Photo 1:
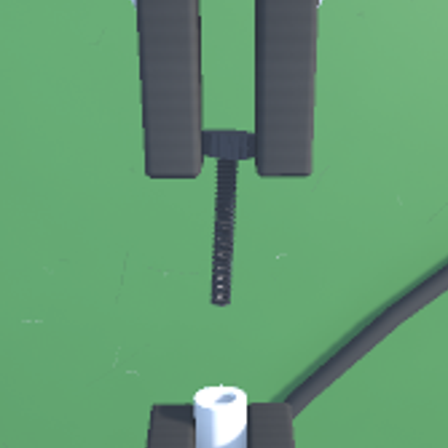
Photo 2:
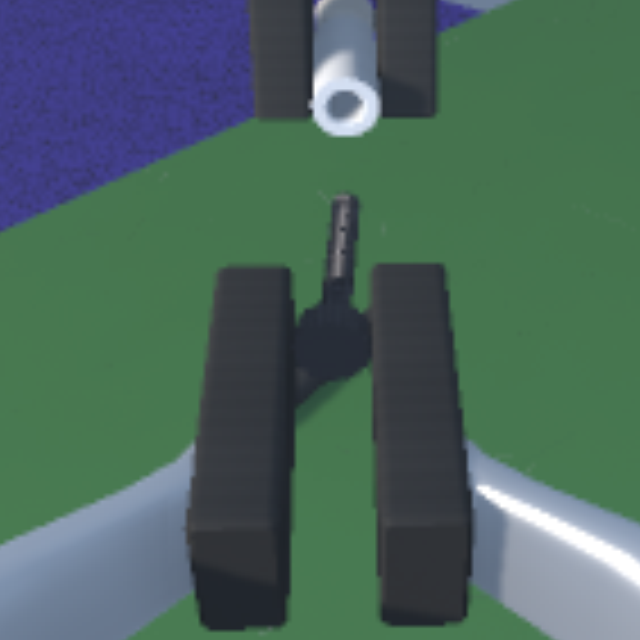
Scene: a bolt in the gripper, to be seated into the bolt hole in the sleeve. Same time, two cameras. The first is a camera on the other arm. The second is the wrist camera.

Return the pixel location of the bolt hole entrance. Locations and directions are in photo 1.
(220, 397)

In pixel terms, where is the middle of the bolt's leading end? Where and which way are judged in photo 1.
(220, 303)

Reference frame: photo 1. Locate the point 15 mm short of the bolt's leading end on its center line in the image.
(225, 196)

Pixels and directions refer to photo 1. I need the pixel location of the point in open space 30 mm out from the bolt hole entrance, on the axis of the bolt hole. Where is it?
(217, 188)

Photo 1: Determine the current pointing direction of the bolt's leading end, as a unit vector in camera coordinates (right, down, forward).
[-0.05, 0.90, 0.43]

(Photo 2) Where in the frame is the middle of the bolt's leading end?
(346, 203)

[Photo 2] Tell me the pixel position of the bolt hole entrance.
(345, 107)

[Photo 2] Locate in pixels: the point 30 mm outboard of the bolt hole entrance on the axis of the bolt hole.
(347, 275)

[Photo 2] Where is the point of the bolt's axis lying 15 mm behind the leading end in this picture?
(337, 294)

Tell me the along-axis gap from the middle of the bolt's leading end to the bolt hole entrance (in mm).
13.3

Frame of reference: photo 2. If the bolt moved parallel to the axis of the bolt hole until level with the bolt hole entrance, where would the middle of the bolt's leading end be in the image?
(345, 135)

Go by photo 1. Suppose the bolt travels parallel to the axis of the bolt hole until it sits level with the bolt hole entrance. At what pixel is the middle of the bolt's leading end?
(221, 386)

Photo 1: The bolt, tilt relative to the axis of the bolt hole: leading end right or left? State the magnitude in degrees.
4° left

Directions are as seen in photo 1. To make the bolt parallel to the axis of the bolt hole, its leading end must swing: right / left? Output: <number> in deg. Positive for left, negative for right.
-4

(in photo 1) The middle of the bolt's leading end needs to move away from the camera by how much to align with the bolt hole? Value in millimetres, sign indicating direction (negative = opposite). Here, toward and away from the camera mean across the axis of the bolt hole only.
-3.7

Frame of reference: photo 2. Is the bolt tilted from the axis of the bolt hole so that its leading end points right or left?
Right

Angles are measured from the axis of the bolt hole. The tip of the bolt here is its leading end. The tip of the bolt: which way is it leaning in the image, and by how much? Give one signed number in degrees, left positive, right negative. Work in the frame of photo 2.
-4°
